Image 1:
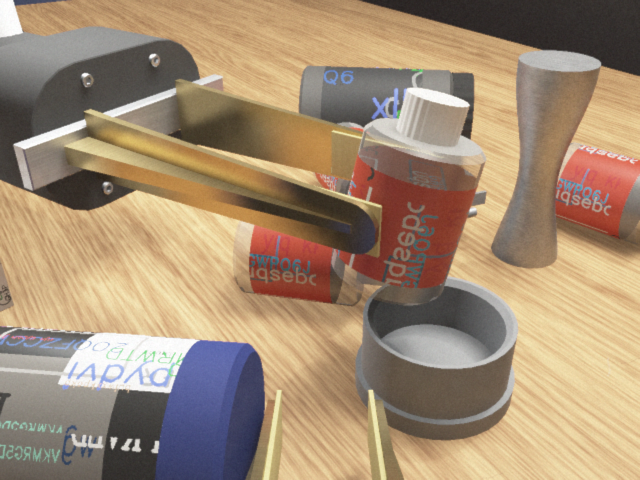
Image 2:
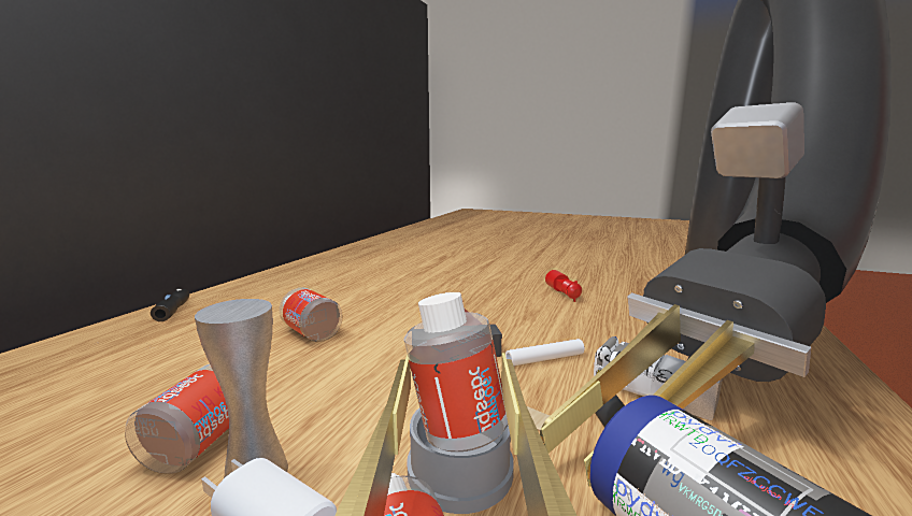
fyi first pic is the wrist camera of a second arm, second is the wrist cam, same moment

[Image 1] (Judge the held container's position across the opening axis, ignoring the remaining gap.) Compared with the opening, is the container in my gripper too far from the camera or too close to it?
It's too far from the camera.
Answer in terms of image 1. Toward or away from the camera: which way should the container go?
Toward the camera
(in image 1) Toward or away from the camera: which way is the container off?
Away from the camera
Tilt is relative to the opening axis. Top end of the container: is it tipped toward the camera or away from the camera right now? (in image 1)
away
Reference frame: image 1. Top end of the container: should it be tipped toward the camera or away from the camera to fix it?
toward
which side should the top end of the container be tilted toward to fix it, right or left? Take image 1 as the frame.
left
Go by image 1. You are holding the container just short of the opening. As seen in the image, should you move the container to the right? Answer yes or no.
Yes
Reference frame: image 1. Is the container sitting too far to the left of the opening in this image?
Yes
